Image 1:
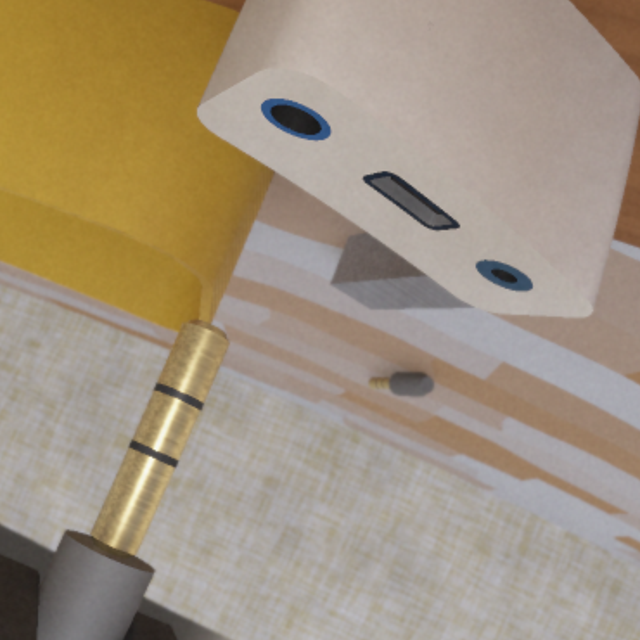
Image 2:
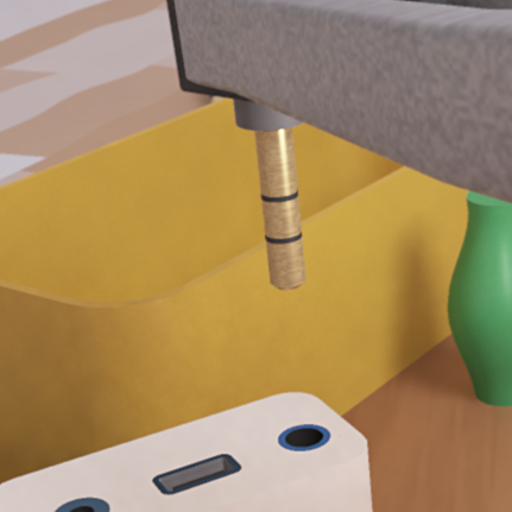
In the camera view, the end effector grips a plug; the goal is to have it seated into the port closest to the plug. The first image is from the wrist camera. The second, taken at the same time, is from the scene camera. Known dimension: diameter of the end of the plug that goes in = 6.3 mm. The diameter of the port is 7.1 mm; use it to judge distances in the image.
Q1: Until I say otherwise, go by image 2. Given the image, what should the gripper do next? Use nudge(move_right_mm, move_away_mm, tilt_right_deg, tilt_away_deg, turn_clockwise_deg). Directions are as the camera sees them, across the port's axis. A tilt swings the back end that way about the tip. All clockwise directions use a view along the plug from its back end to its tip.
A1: nudge(0.2, -0.2, 0, 0, 0)
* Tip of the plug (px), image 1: (209, 326)
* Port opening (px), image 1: (295, 119)
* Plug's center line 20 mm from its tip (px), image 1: (143, 476)
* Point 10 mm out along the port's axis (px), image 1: (269, 183)
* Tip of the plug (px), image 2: (288, 285)
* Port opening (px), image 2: (304, 437)
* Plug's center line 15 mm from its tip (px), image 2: (280, 204)
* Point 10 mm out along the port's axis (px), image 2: (299, 388)
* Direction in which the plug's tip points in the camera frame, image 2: [0.07, 0.93, 0.36]
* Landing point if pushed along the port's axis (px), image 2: (303, 437)
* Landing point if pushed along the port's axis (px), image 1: (295, 120)
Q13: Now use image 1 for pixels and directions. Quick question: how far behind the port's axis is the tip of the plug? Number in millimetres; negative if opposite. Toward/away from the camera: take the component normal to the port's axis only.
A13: 0.3
